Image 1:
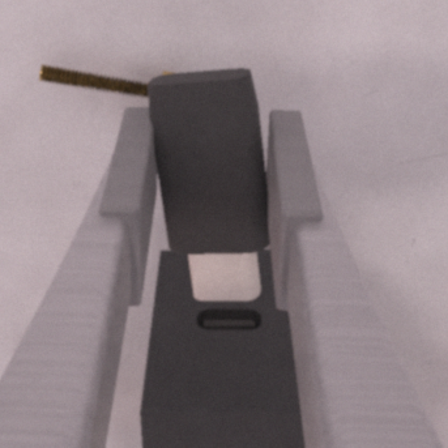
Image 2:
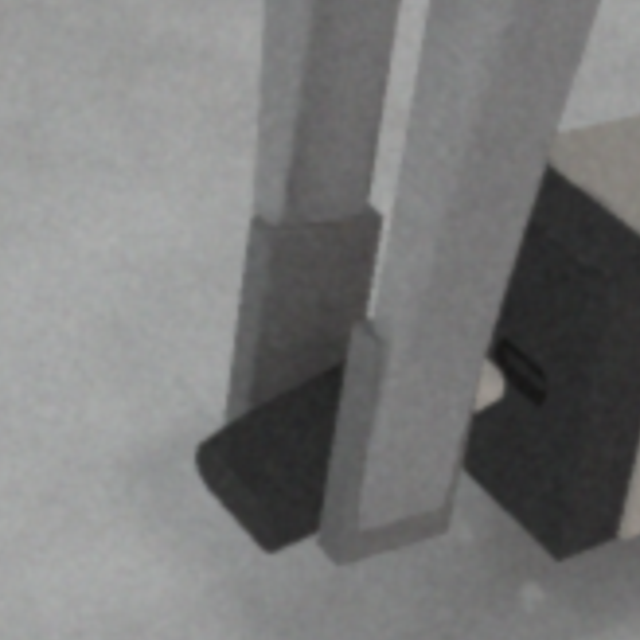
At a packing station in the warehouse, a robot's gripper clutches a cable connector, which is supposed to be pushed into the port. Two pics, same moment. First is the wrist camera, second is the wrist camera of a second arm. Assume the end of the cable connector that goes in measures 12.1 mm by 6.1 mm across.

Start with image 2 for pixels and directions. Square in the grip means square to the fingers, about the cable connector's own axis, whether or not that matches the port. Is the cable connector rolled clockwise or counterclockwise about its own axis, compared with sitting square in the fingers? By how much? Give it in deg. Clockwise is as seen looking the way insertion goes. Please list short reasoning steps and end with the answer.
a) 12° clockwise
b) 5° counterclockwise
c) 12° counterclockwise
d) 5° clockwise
Across its tip, its midline runs from (447, 336) to (503, 391)
Square in the fingers, that would run from (447, 343) to (504, 384)
So it's rolled about 12° clockwise
=> a
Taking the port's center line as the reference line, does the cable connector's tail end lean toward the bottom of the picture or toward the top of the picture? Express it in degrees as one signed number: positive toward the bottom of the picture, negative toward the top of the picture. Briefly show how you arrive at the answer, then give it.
Tip at (475, 363)
30 mm back along its center line: (303, 460)
If it were straight, that would be at (289, 421)
The difference has a component of 40.6 px toward the bottom of the picture
At about 7.68 px/mm, that's 40.6 / 7.68 = 5.3 mm
Its tail end leans asin(5.3 / 30) = 10° that way, so its tip points toward the top of the picture
=> +10
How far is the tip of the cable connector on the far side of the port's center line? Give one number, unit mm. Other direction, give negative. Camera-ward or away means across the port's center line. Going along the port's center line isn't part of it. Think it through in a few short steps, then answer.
Image 2: tip at (475, 363), port at (520, 371)
Image 1: tip at (227, 293), port at (229, 319)
Let g be the gap along the axis, d the offset away from image 2's camera, and s the offset downward in image 2
s ≈ -3.0 mm
In image 2 it looks 5.7 mm out along the axis: 0.83 g + 0.56 d = 5.7
In image 1 it looks -0.3 mm across the axis (right is positive): 0.72 d - 0.69 s = -0.3
Solving: g = 9.1 mm, d = -3.3 mm
=> -3.3
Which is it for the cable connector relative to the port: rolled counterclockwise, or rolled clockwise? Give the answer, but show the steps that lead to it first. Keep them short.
Across its tip, its midline runs from (447, 336) to (503, 391)
Matched to the port, that would run from (447, 342) to (504, 385)
So it's rolled about 11° clockwise
=> Clockwise
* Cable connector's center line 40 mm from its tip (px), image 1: (199, 80)
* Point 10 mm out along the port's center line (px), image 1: (228, 275)
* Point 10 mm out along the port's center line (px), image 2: (464, 389)
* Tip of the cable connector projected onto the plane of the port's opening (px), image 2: (526, 347)
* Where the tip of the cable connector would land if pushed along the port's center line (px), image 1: (227, 334)
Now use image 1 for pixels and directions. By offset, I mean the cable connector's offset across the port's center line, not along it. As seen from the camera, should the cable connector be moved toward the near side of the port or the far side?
far
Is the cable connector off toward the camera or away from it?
toward
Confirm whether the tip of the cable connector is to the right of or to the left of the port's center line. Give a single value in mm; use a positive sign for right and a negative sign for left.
-0.3
